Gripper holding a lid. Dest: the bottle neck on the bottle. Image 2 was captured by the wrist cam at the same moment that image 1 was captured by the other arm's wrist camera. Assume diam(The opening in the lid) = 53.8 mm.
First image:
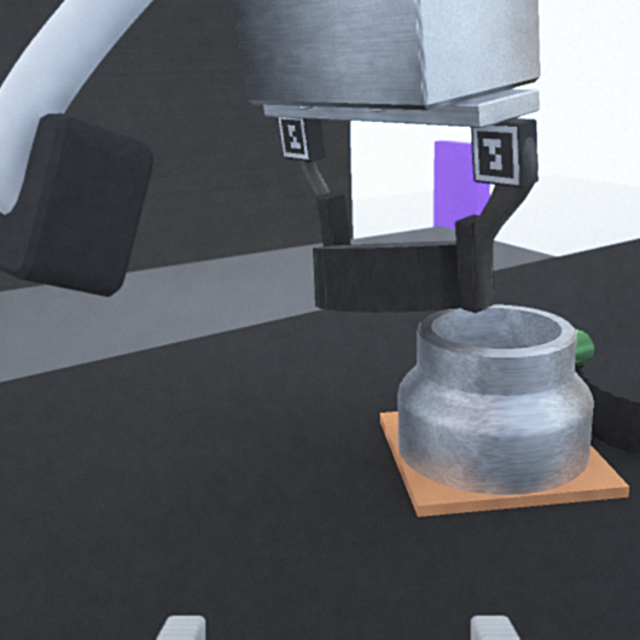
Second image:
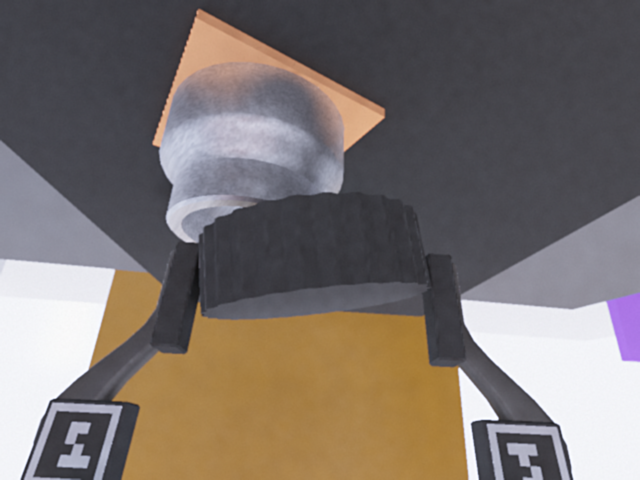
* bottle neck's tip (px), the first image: (495,326)
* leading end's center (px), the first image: (403,302)
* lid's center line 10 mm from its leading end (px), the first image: (402,272)
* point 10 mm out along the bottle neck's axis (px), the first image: (496,298)
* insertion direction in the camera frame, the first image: [0.03, 0.95, 0.30]
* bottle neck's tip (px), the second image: (246,235)
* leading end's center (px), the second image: (309,235)
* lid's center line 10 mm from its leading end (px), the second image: (313,270)
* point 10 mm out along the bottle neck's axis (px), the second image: (242,263)
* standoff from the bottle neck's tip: 8 mm
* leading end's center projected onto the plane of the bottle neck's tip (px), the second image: (311,210)
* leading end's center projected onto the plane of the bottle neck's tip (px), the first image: (403,324)

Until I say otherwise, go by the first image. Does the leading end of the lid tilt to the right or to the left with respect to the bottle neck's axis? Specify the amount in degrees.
right, 2°

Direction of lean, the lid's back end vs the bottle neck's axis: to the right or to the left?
left

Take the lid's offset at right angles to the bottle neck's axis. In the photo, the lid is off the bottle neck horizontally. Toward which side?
The left side

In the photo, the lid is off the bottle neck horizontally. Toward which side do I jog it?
The right side

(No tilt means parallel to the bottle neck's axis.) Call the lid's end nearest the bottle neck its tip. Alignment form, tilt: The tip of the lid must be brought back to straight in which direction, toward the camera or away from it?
The tip must be brought back 11° away from the camera.

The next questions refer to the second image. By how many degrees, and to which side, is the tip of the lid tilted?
10° to the left

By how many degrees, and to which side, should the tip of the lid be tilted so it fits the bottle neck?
10° to the right
